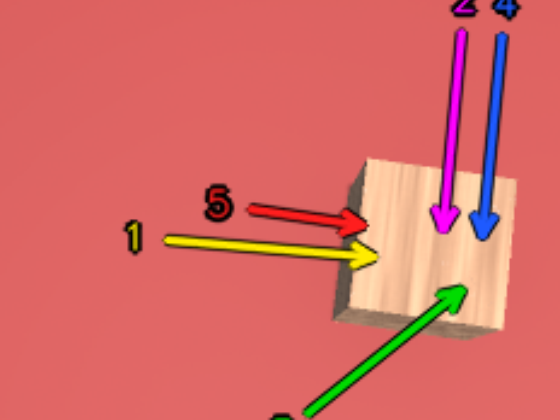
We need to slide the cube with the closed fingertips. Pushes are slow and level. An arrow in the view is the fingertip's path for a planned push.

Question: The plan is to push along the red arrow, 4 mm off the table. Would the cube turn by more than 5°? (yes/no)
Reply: yes
